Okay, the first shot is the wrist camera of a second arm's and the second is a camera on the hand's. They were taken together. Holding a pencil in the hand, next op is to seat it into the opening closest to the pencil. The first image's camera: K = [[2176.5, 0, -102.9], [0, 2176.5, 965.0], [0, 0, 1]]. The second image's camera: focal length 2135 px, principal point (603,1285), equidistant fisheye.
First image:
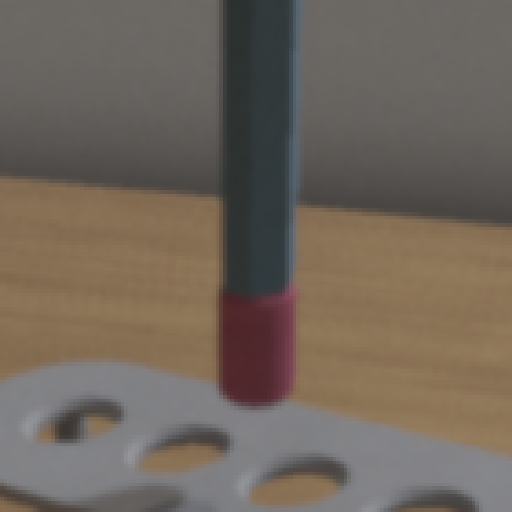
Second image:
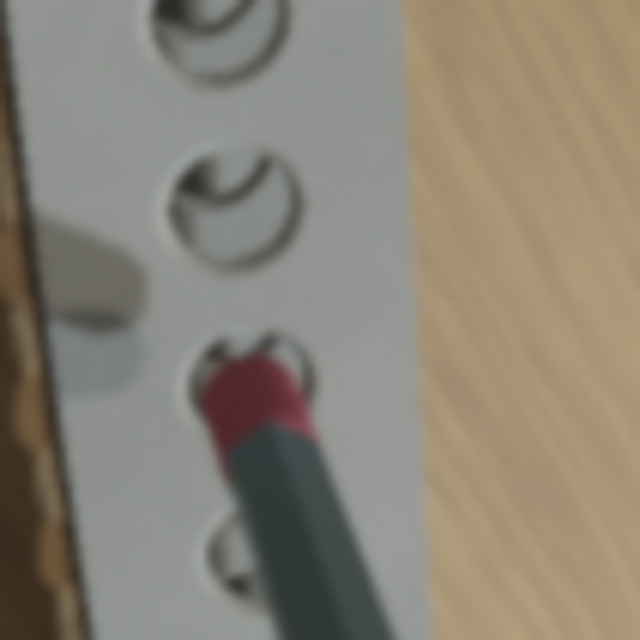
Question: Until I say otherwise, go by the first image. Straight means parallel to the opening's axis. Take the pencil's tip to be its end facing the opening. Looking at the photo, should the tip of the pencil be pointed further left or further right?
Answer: It should be pointed further right.

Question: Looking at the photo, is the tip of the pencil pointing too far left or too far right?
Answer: It's pointing too far left.

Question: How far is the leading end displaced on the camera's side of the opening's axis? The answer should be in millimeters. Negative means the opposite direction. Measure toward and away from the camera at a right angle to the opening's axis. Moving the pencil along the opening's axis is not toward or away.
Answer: -2

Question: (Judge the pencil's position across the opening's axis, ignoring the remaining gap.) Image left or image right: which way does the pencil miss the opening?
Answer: Image left

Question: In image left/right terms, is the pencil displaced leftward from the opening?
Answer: Yes
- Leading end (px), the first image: (256,395)
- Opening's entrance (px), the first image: (293,480)
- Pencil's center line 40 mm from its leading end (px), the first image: (260,53)
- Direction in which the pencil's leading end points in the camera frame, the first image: [0.10, 0.76, 0.64]
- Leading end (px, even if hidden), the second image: (248,393)
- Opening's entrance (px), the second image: (247,388)
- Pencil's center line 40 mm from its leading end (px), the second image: (329,624)
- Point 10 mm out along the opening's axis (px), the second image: (259,428)
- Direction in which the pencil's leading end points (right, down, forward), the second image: [-0.28, -0.76, 0.58]
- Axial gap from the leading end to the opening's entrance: 11 mm
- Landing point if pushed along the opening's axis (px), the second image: (234,352)
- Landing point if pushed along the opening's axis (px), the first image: (263,476)
